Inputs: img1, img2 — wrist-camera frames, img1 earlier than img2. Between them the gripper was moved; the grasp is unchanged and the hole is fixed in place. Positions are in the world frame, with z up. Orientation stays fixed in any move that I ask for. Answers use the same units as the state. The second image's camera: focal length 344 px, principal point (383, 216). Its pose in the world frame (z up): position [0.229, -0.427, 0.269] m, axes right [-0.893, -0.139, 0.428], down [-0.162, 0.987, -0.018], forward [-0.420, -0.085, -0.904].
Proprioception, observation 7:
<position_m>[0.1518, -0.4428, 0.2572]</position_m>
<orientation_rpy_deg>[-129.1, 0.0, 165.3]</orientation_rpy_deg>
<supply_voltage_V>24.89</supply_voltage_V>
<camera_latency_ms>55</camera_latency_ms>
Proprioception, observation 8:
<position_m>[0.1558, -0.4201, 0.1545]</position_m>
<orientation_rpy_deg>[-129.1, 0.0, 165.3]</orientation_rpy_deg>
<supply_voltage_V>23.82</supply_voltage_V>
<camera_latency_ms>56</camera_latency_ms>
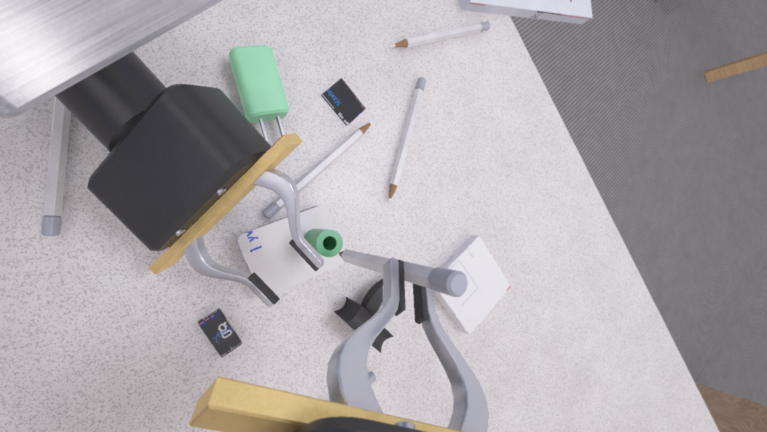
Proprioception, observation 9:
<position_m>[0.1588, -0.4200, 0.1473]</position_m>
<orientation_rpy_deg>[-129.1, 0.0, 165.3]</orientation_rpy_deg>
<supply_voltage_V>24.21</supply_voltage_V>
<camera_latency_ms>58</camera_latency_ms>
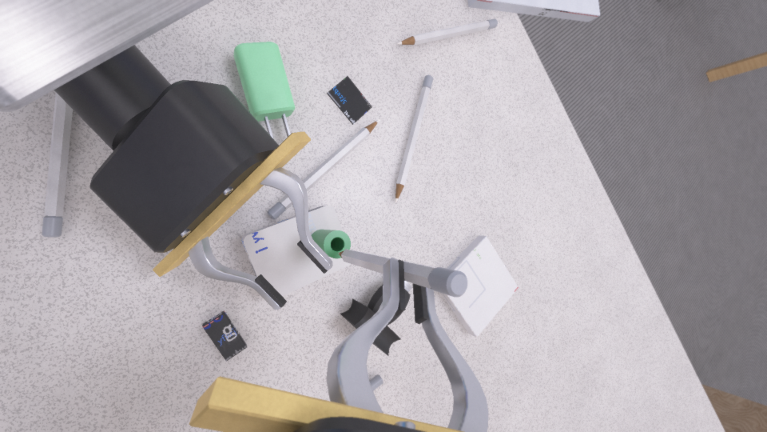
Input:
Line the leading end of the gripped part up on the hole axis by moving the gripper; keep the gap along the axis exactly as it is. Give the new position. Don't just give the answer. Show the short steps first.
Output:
Now at [0.1588, -0.4200, 0.1473]
Move by [0.0017, -0.0054, 0.0000]
x: 0.1588 + 0.0017 = 0.1605
y: -0.4200 - 0.0054 = -0.4254
z: 0.1473 + 0.0000 = 0.1473
Answer: [0.1605, -0.4254, 0.1473]

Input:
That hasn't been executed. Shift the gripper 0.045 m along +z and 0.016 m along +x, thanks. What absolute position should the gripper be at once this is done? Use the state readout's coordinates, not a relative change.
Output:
[0.1748, -0.4200, 0.1923]

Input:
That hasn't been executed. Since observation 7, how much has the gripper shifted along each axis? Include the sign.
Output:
[0.0070, 0.0228, -0.1099]

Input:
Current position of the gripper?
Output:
[0.1588, -0.4200, 0.1473]
